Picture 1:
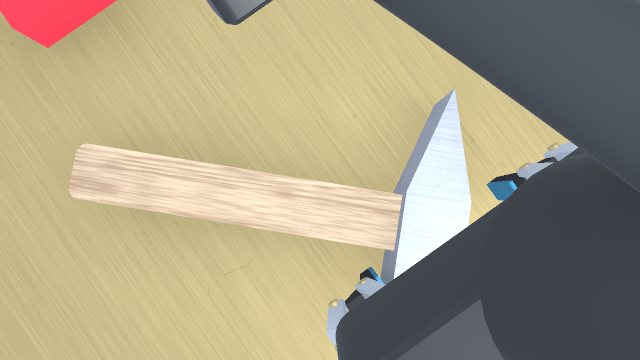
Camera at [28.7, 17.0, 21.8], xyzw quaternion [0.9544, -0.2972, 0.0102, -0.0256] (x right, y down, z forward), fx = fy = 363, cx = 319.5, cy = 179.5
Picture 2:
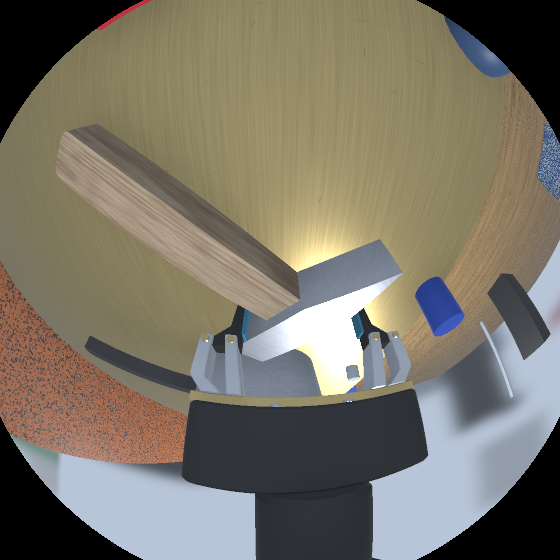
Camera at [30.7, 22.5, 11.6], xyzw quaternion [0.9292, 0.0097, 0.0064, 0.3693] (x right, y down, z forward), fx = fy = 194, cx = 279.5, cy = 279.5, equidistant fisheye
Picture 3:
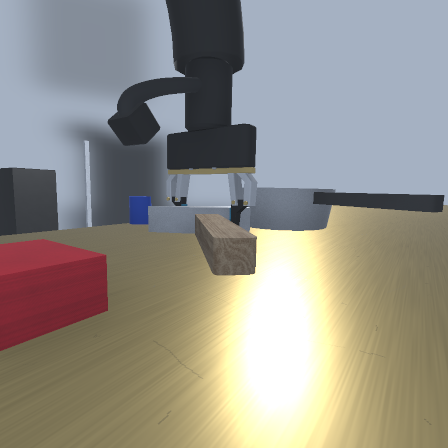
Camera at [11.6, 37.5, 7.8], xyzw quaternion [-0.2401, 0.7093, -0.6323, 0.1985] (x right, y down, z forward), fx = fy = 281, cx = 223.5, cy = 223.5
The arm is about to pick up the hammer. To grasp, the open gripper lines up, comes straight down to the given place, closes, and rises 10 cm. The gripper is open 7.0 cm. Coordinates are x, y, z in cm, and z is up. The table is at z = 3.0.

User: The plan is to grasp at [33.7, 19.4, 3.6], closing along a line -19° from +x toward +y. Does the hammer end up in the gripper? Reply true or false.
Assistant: false
